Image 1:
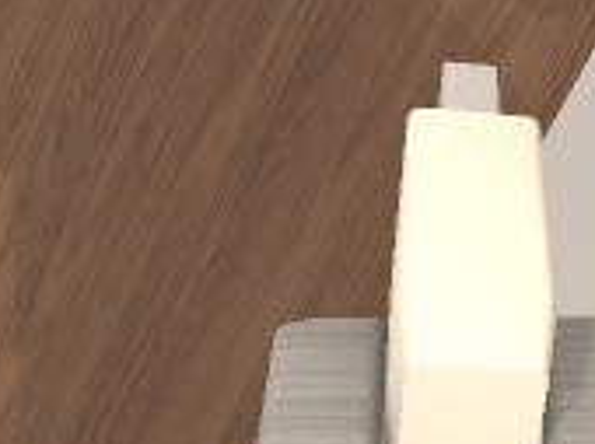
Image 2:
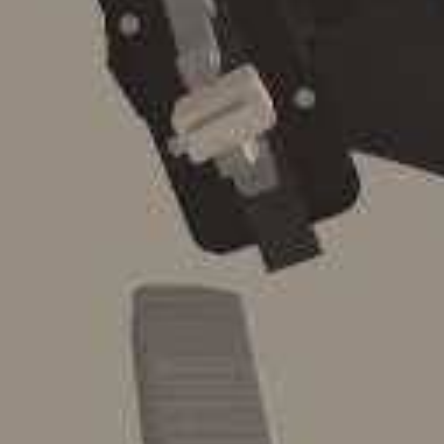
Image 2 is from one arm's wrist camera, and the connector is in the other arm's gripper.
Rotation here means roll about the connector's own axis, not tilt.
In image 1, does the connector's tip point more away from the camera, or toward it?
Away
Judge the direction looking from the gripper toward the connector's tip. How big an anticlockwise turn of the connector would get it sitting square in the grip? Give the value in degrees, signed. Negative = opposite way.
6
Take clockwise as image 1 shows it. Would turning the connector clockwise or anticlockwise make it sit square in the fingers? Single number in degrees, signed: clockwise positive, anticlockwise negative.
-6
